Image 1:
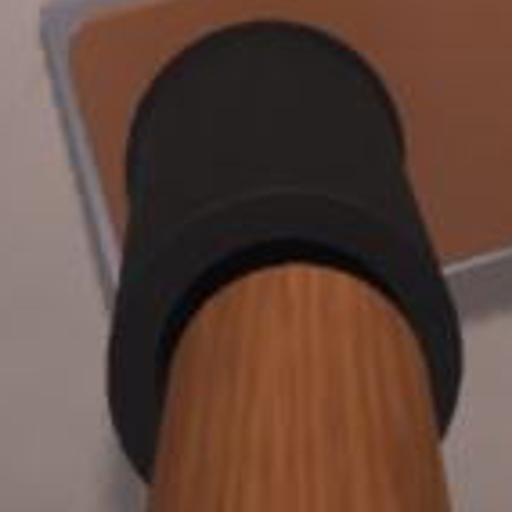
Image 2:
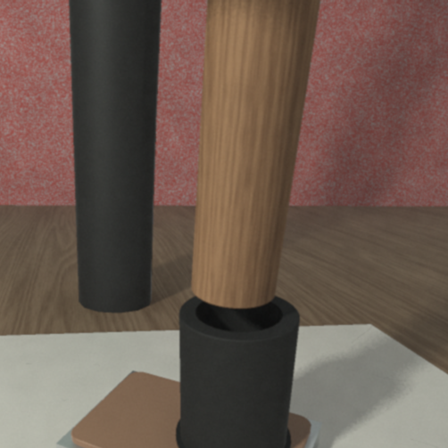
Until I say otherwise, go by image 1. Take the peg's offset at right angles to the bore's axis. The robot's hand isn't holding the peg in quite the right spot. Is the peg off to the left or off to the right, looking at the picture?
It's off to the right.

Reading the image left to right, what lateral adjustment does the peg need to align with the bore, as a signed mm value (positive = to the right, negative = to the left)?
-1 mm

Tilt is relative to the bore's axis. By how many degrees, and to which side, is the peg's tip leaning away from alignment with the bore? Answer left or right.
4 degrees, right

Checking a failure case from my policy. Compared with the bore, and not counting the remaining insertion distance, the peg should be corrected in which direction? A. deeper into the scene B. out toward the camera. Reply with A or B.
A

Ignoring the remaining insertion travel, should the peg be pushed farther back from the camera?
Yes.

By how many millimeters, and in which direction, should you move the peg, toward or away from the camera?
3 mm away from the camera
